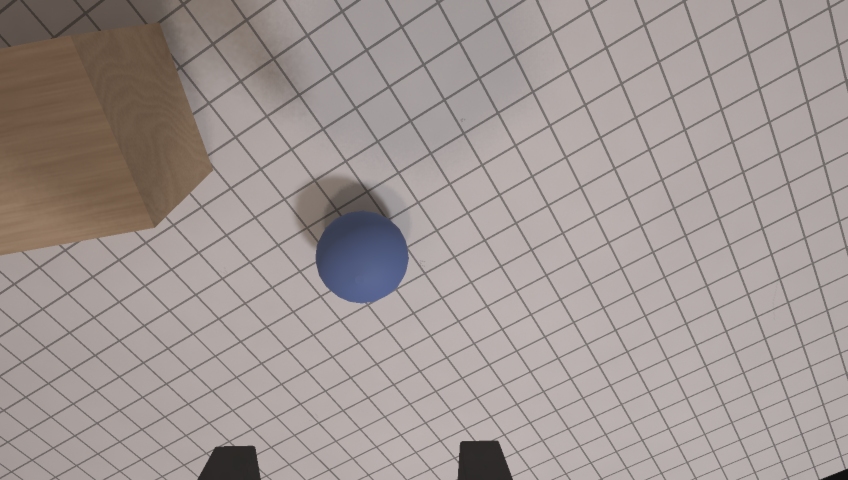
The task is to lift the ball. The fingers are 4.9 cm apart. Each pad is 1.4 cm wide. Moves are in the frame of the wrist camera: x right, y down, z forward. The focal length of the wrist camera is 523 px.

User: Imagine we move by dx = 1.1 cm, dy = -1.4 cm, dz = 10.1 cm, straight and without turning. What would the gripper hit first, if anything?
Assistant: Nothing

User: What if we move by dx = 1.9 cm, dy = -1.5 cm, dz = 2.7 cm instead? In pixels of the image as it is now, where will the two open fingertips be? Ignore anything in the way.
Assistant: [350, 377] and [514, 374]
